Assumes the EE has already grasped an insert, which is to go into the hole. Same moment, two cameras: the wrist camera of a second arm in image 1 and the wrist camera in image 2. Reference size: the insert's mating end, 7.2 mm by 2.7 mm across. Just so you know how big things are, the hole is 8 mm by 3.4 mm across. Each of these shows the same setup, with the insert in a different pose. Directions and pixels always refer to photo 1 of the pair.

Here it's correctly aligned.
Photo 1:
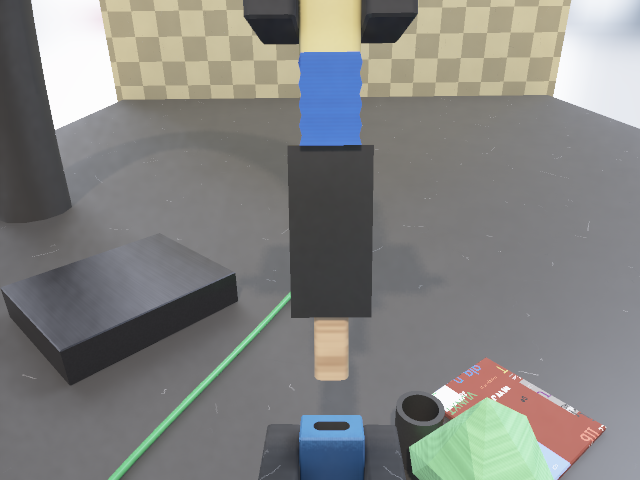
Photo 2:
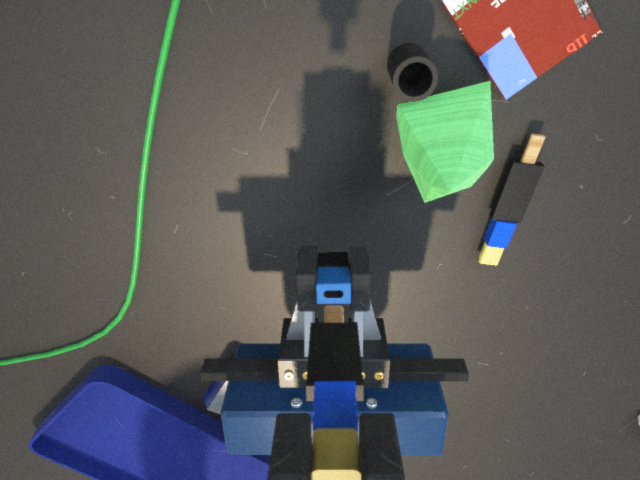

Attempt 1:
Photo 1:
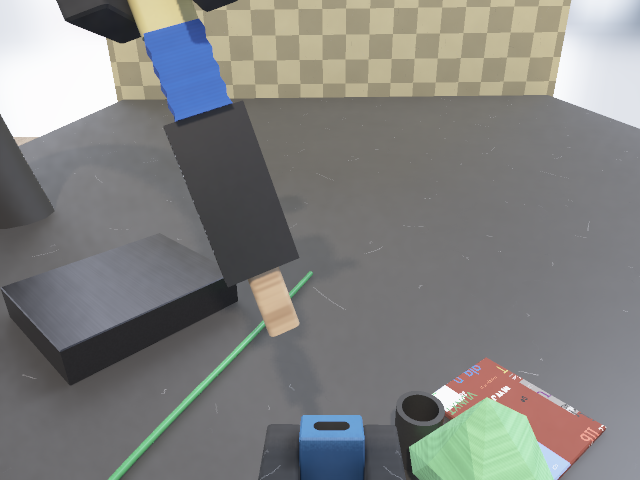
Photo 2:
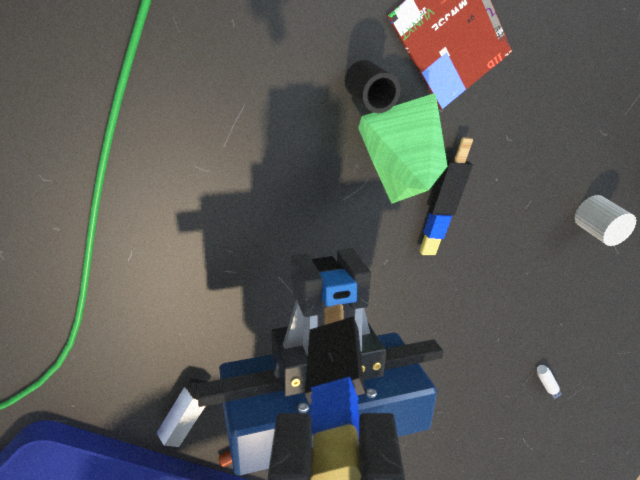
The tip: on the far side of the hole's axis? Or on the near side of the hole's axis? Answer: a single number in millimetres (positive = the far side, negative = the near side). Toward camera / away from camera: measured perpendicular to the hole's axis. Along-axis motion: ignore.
5.9
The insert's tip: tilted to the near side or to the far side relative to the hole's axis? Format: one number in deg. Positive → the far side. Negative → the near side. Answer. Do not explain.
0.3
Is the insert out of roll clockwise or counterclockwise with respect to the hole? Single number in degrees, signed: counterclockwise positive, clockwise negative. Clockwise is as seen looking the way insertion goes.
18.5
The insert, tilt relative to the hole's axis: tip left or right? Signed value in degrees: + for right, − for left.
18.1
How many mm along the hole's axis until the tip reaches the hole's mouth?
20.0 mm

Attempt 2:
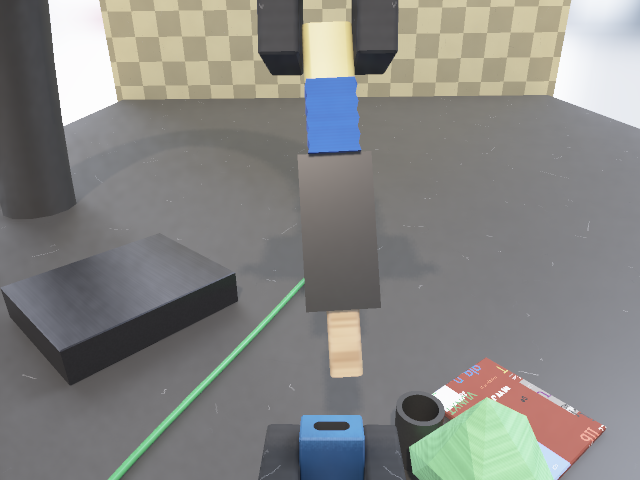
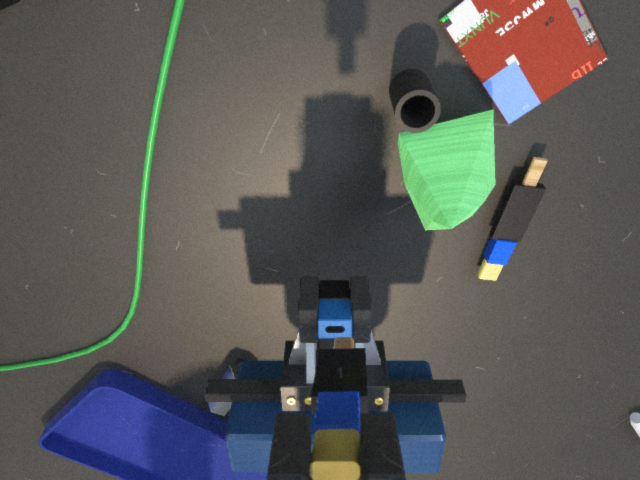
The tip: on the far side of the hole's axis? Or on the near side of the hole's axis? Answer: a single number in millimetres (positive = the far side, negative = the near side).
2.7
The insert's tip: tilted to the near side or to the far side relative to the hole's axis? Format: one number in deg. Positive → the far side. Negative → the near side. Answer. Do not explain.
-14.6
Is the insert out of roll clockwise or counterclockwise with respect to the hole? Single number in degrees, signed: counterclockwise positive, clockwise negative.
2.6
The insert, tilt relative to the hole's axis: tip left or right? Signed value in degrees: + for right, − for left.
3.3
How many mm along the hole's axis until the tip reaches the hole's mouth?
10.5 mm

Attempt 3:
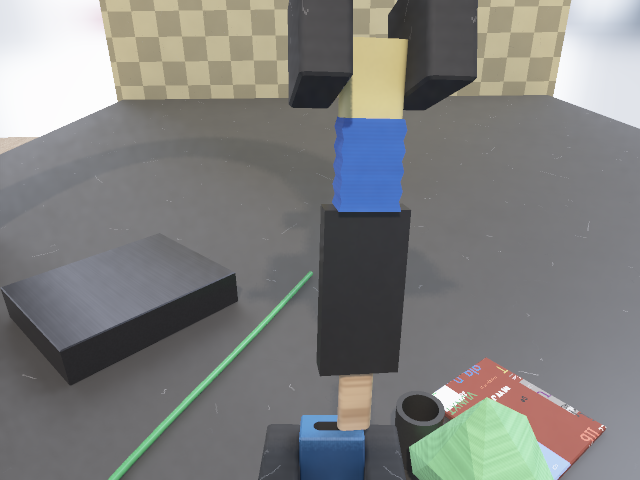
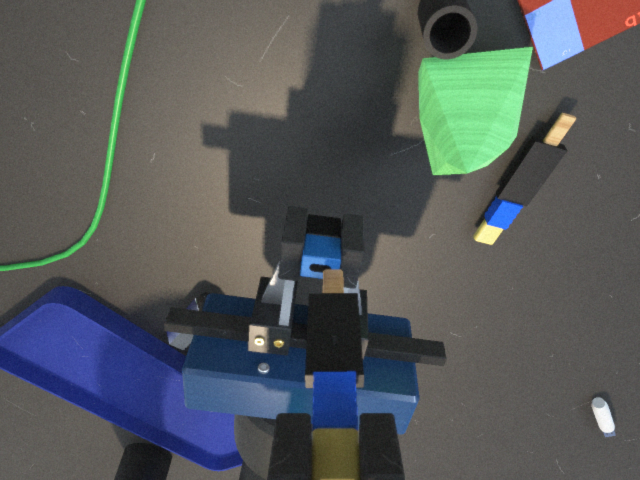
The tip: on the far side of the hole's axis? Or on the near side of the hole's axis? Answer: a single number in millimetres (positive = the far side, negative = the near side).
-0.5
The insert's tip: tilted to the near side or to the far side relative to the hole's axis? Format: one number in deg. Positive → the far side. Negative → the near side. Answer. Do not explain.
4.5
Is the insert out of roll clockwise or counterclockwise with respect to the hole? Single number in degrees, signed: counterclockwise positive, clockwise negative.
8.5
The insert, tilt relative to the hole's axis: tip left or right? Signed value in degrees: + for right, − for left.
-2.2
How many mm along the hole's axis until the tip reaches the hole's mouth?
0.3 mm

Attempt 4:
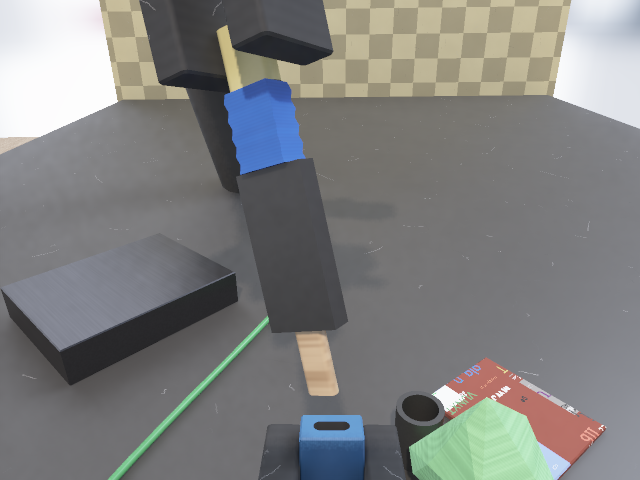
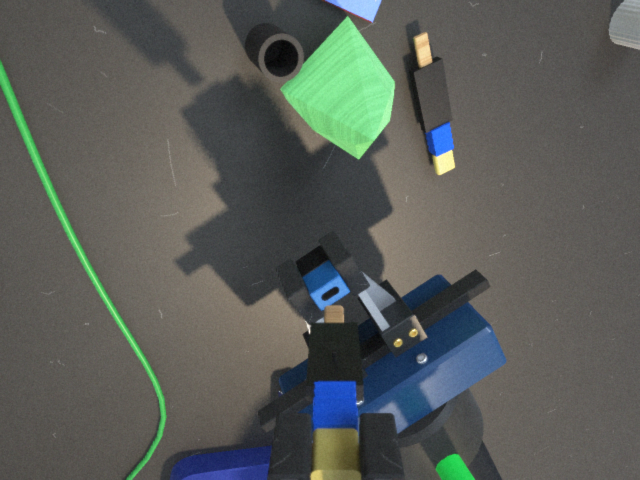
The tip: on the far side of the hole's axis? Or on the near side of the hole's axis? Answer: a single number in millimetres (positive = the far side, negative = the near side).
-1.1
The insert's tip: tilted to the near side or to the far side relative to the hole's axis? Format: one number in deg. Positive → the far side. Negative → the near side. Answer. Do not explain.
-7.8
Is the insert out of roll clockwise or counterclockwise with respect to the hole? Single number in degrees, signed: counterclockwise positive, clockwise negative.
-30.0
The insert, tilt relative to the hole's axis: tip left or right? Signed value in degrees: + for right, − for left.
11.9
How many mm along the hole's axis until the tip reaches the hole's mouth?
8.4 mm
